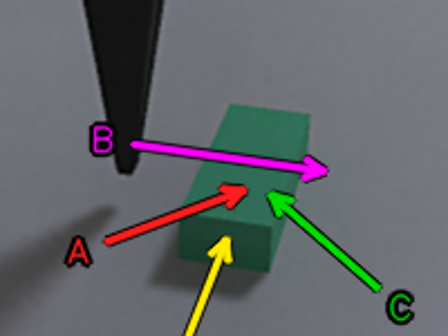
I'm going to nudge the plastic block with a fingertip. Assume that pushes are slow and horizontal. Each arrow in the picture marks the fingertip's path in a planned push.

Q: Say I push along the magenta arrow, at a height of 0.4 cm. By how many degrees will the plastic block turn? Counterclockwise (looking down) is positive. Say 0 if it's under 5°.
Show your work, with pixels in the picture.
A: The push goes from (133, 144) to (323, 171).
In the picture, it goes mostly right.
The center of mass is at (248, 182). Projected to the push's height, it's at (247, 190).
The push's line passes above the center of mass.
Pushing right, above the center of mass, turns it clockwise.
Answer: -49
